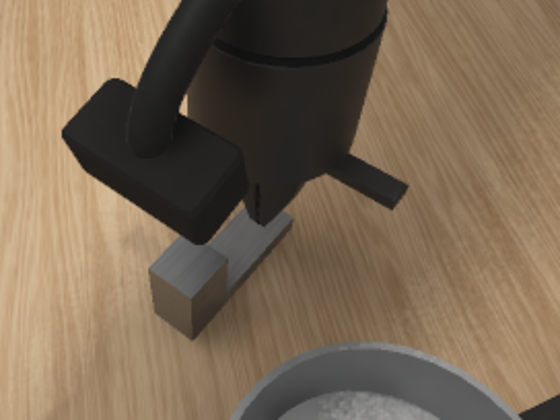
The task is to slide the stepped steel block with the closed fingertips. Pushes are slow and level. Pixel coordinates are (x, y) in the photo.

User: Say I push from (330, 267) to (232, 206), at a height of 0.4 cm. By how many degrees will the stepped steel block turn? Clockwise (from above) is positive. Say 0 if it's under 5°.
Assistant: -36
